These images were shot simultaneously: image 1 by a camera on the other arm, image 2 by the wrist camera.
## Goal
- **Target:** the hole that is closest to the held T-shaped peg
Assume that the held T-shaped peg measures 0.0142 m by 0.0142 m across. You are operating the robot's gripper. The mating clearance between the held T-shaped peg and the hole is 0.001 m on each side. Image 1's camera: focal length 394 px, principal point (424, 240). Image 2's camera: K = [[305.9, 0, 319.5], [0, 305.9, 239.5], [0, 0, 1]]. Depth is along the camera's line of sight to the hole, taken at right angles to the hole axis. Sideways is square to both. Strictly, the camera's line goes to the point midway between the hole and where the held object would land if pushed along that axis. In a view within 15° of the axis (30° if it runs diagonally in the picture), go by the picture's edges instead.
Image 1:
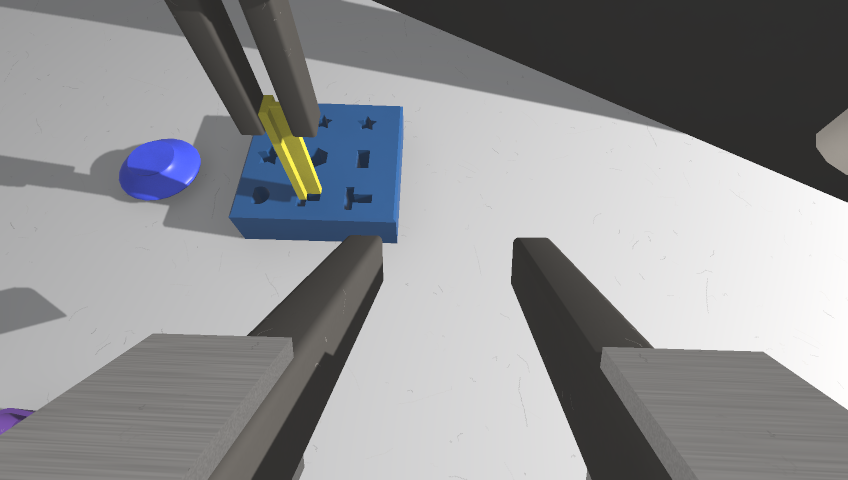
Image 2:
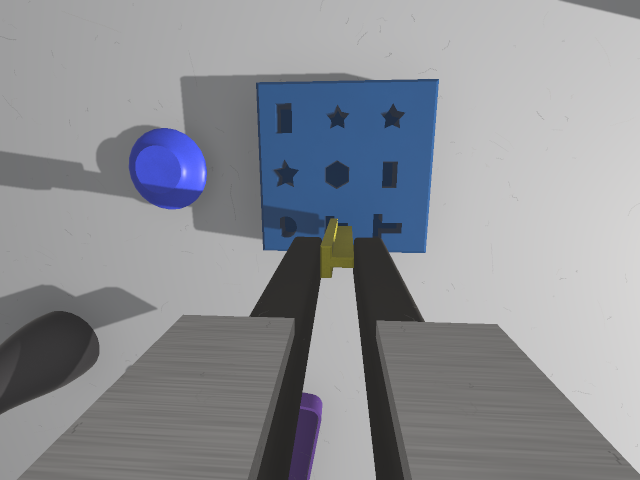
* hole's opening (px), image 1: (308, 196)
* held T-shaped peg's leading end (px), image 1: (311, 191)
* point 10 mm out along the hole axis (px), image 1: (305, 188)
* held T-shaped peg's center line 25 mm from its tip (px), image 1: (301, 168)
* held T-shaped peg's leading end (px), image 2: (341, 229)
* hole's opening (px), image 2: (336, 227)
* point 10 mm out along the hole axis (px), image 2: (336, 230)
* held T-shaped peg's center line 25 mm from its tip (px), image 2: (340, 236)
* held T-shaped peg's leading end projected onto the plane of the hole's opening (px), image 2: (341, 227)
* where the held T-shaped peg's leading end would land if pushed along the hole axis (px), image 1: (313, 196)
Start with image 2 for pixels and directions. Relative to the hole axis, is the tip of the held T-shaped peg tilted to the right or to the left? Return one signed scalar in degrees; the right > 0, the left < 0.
1
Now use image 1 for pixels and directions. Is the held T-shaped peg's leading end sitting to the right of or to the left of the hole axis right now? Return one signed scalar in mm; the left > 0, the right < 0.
-3
